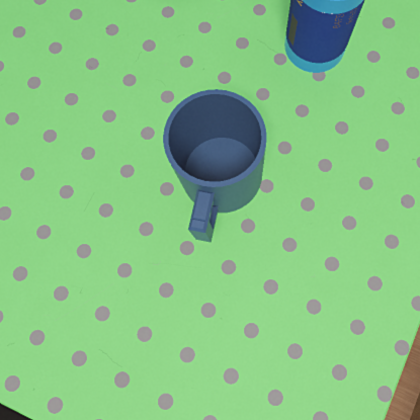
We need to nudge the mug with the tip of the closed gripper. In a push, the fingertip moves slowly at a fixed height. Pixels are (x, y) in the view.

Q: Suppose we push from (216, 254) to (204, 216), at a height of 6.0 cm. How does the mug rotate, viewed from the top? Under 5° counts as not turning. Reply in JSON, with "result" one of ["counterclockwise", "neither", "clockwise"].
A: {"result": "clockwise"}
